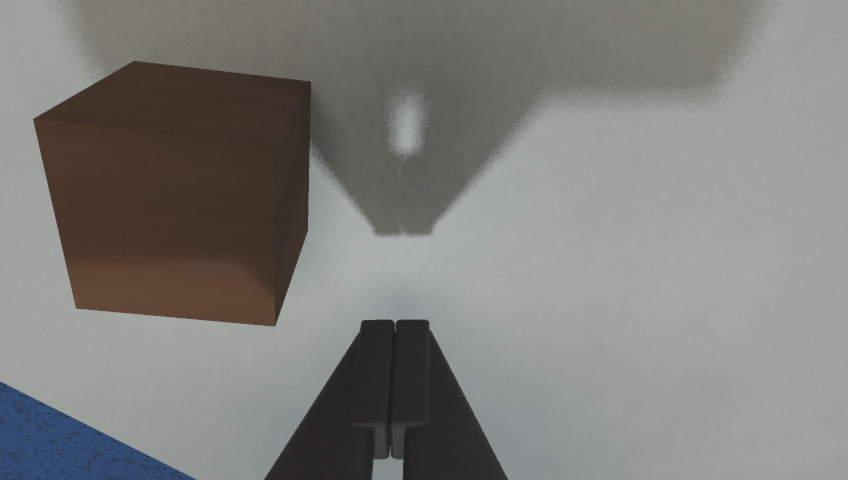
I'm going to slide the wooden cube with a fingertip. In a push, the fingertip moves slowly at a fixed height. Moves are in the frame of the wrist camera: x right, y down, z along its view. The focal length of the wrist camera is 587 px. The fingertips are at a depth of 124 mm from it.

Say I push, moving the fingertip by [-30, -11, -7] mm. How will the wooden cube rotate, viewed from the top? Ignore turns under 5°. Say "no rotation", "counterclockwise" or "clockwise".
clockwise
